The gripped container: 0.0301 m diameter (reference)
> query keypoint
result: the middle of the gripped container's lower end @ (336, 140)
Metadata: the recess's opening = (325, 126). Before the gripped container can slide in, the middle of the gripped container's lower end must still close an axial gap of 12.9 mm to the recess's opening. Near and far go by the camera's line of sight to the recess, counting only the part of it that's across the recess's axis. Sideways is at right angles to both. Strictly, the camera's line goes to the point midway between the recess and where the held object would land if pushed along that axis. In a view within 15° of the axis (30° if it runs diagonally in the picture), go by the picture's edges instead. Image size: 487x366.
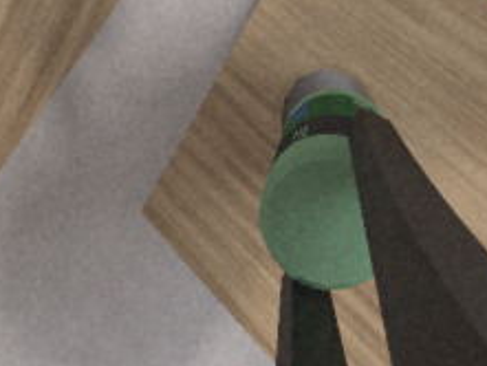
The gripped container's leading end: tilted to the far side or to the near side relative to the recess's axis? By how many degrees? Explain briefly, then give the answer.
Leading end at (336, 140)
50 mm back along its center line: (329, 211)
If it were straight, that would be at (240, 175)
The difference has a component of 63.2 px to the near side
At about 3.8 px/mm, that's 63.2 / 3.8 = 16.6 mm
Its back end leans asin(16.6 / 50) = 19° that way, so its leading end points to the far side
So: 19 degrees to the far side

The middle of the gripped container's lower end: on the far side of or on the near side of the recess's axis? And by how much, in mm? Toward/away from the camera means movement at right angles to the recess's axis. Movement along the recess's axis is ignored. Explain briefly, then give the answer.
Leading end at (336, 140), recess at (325, 126)
Gap along the axis ≈ 12.9 mm
Pushed straight in, it lands at (355, 133)
Its miss has a component of 26.6 px to the near side
Scale that way ≈ 2.97 px/mm
Offset = 26.6 / 2.97 = 9.0 mm
So: 9.0 mm to the near side

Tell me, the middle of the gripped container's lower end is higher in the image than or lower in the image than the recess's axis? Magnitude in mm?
4.4 mm lower

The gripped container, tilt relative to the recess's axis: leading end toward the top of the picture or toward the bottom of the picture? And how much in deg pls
15 degrees up
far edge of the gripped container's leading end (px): (295, 159)
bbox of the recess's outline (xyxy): [278, 70, 376, 185]
